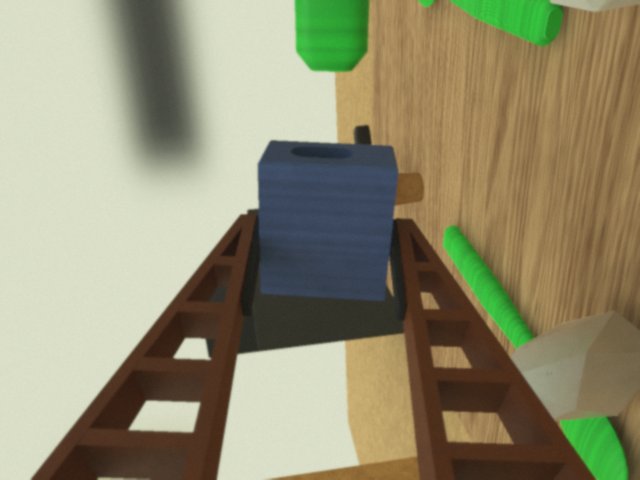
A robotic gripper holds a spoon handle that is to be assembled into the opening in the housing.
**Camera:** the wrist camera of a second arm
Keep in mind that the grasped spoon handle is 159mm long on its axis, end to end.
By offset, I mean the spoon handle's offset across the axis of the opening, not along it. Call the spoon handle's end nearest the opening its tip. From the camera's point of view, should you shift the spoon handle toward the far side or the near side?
The far side

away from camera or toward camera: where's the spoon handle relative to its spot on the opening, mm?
toward camera, 14 mm

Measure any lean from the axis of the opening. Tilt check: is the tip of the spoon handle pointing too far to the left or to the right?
right

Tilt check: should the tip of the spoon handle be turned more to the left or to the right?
left

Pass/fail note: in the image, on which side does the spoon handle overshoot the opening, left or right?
Right

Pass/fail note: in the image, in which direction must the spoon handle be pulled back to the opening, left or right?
Left

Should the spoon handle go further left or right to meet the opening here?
left
